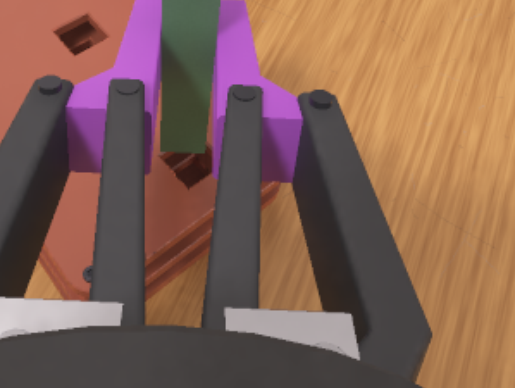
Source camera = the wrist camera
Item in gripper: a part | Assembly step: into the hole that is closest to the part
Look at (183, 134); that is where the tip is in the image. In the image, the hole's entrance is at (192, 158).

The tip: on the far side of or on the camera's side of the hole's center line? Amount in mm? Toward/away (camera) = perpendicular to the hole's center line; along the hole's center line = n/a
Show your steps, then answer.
Tip at (183, 134), hole at (192, 158)
Gap along the axis ≈ 8.2 mm
Pushed straight in, it lands at (182, 149)
Its miss has a component of 8.6 px away from the camera
Scale that way ≈ 2.97 px/mm
Offset = 8.6 / 2.97 = 2.9 mm
=> 2.9 mm to the far side
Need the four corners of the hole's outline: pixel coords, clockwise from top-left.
(160, 155), (195, 131), (223, 162), (188, 188)
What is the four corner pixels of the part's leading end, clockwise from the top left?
(165, 117), (203, 119), (202, 152), (163, 150)
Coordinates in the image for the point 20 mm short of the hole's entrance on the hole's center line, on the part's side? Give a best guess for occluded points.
(194, 121)
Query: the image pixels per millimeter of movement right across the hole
3.4
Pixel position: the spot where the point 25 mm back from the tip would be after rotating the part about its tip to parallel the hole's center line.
(186, 83)
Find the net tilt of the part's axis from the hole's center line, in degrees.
0
